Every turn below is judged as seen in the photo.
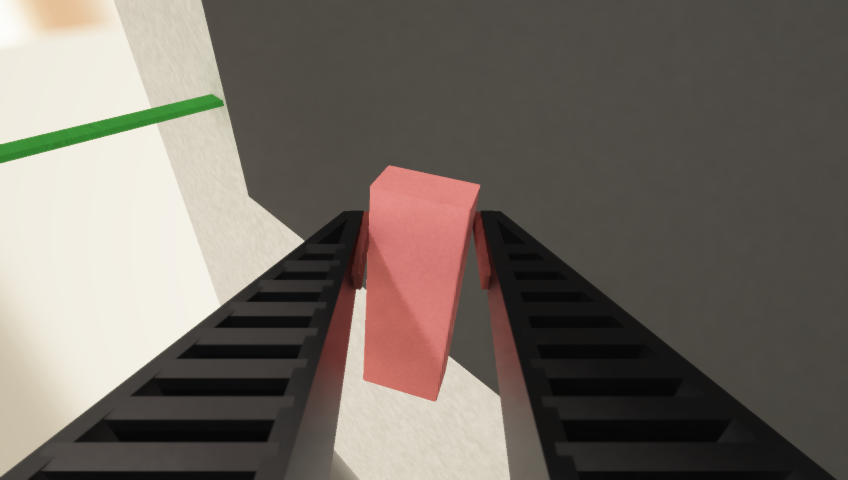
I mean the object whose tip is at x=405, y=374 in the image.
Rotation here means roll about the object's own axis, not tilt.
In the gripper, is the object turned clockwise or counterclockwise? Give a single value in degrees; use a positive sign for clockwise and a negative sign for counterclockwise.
16
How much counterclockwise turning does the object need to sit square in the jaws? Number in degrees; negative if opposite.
16
